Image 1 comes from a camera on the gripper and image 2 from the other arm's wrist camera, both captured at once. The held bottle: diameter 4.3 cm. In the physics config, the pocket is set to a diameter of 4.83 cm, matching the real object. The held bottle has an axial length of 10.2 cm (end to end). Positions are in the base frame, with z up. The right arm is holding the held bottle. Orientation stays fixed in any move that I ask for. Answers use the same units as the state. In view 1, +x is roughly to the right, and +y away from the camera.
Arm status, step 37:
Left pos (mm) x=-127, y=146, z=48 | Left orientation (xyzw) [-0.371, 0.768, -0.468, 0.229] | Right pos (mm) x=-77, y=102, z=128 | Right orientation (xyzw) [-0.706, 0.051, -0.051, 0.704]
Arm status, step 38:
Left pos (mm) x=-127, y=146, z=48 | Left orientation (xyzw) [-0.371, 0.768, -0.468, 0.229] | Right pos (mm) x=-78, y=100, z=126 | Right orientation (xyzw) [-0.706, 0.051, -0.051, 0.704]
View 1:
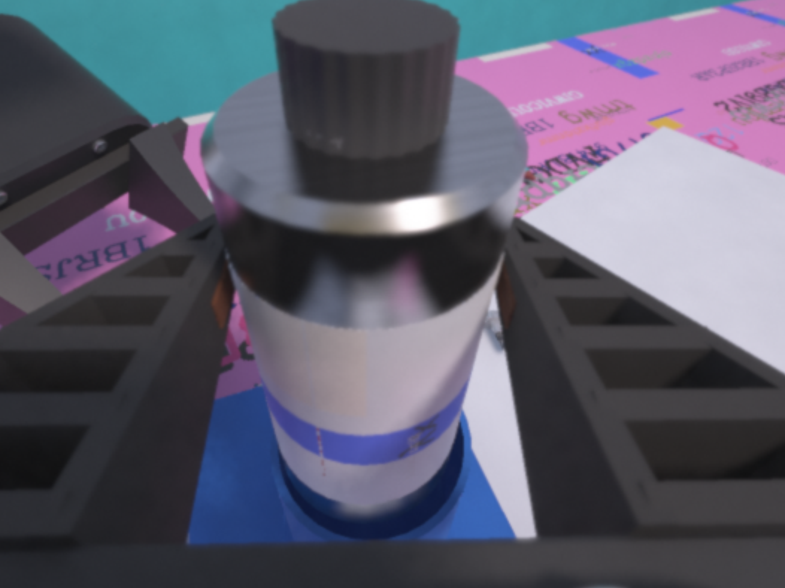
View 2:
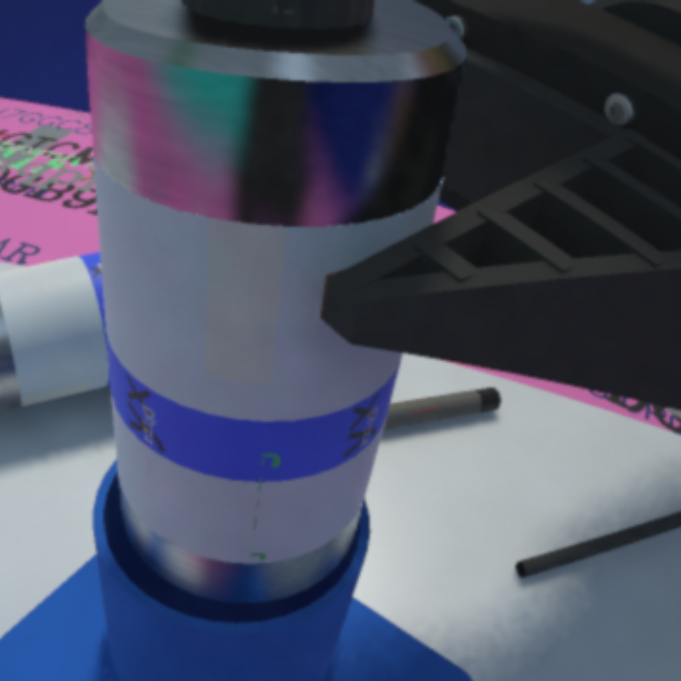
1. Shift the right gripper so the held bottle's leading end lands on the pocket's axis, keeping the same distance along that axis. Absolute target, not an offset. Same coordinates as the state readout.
x=-77, y=100, z=126
